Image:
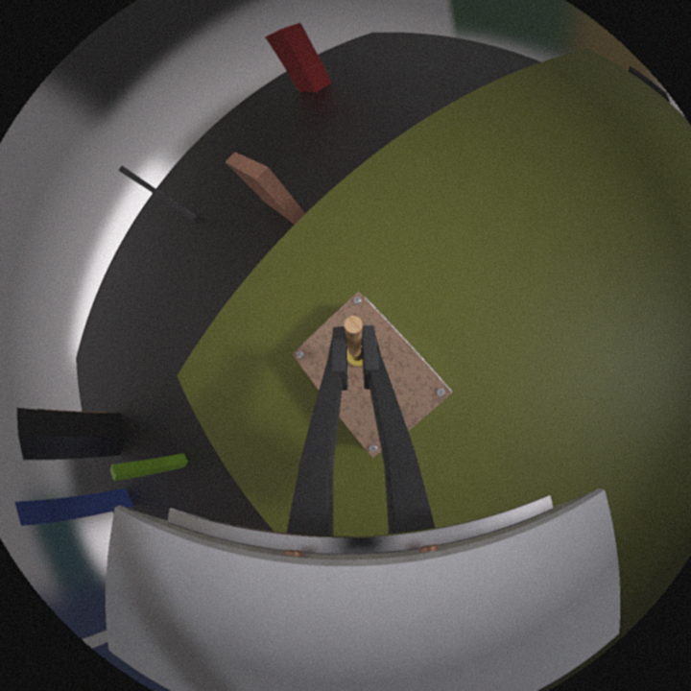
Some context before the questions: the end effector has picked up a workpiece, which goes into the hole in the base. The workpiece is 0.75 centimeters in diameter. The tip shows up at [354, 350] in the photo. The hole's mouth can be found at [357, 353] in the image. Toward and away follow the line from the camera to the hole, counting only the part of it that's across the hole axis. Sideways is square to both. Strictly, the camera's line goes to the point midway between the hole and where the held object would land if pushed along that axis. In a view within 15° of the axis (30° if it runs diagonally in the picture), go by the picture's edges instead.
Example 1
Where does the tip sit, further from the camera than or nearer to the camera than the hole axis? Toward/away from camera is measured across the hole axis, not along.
nearer
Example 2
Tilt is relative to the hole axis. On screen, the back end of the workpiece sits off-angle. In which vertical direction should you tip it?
Down
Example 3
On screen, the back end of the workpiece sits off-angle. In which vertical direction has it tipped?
Up
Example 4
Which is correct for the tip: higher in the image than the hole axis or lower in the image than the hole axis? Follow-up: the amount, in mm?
1 mm higher
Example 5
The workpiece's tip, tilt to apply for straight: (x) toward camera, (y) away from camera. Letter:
x
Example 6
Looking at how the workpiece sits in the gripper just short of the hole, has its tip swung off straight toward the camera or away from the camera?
Its tip has swung 12.2° away from the camera.
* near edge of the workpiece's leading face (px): [360, 353]
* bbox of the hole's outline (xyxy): [350, 346, 364, 360]
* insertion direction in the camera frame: [0.29, 0.17, 0.94]
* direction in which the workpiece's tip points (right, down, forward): [0.02, 0.26, 0.96]
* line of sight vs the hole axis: 17.0°
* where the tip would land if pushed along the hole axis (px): [360, 353]
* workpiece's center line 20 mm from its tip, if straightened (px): [343, 345]
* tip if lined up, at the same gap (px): [351, 351]
